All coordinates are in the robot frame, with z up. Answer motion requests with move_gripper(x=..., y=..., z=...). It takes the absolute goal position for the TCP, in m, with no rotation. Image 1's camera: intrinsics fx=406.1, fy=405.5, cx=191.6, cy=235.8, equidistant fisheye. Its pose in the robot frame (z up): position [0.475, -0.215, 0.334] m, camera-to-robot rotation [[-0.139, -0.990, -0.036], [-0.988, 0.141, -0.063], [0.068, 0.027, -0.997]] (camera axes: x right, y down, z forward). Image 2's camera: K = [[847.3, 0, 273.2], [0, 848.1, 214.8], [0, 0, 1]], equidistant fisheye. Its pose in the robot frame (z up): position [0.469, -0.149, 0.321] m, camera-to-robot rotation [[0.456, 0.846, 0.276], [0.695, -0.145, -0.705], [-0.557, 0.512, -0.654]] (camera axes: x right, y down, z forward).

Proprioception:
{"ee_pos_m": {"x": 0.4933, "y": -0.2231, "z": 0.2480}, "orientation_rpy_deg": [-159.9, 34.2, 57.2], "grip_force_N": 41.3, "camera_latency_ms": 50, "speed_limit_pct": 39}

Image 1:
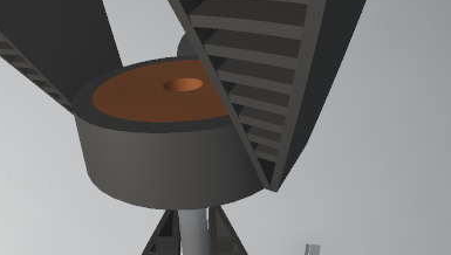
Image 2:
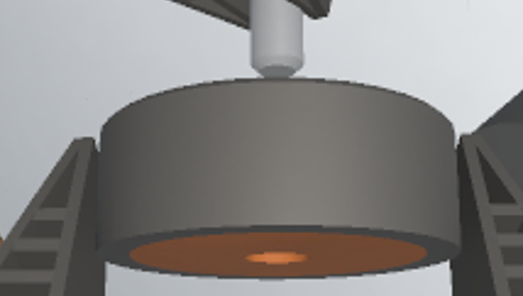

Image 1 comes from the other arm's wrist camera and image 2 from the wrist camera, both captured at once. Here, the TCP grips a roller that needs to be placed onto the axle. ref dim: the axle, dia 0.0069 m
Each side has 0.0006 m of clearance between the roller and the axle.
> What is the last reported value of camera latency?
50 ms
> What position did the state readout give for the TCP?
{"x": 0.4933, "y": -0.2231, "z": 0.2480}
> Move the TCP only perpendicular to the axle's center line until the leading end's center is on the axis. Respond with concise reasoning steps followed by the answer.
Now at {"x": 0.4933, "y": -0.2231, "z": 0.2480}
Move by {"x": -0.0001, "y": 0.0002, "z": 0.0001}
x: 0.4933 - 0.0001 = 0.4932
y: -0.2231 + 0.0002 = -0.2229
z: 0.2480 + 0.0001 = 0.2481
Answer: move_gripper(x=0.4932, y=-0.2229, z=0.2481)
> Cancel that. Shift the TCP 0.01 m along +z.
move_gripper(x=0.4933, y=-0.2231, z=0.2580)
